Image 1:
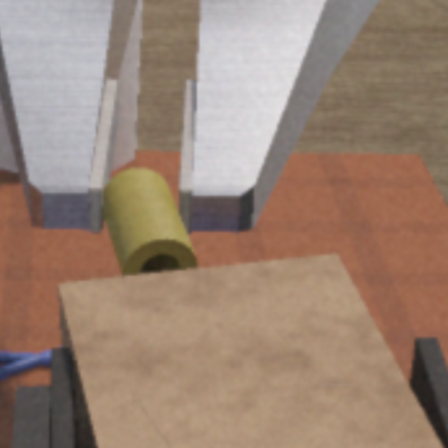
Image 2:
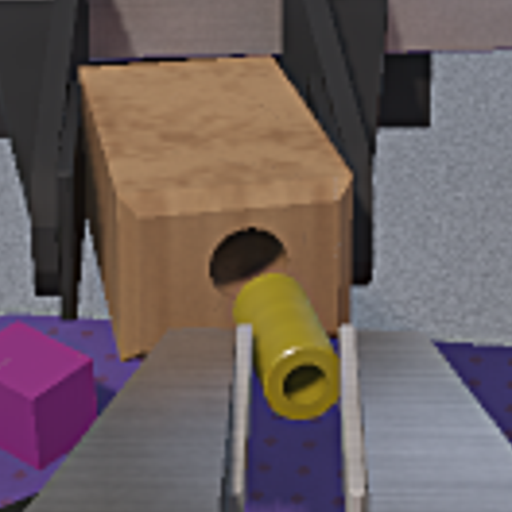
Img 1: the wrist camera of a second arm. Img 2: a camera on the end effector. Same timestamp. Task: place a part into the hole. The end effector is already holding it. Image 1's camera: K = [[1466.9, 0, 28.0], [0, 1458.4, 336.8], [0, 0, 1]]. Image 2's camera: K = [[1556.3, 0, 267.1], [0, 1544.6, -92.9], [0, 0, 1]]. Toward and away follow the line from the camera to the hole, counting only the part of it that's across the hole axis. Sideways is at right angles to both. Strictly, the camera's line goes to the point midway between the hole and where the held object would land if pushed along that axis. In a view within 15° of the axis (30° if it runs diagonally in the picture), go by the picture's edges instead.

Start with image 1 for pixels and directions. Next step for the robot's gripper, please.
It's lined up and straight, so guide it straight in.
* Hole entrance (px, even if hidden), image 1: (182, 333)
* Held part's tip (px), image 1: (160, 271)
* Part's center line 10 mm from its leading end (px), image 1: (142, 218)
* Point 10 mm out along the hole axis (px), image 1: (161, 274)
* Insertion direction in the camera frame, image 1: [0.12, 0.58, -0.81]
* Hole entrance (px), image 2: (248, 265)
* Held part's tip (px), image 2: (270, 308)
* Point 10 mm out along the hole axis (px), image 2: (269, 310)
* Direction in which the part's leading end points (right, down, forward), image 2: [-0.21, -0.22, 0.95]
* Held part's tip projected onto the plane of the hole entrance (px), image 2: (249, 262)
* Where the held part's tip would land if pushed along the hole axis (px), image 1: (181, 330)
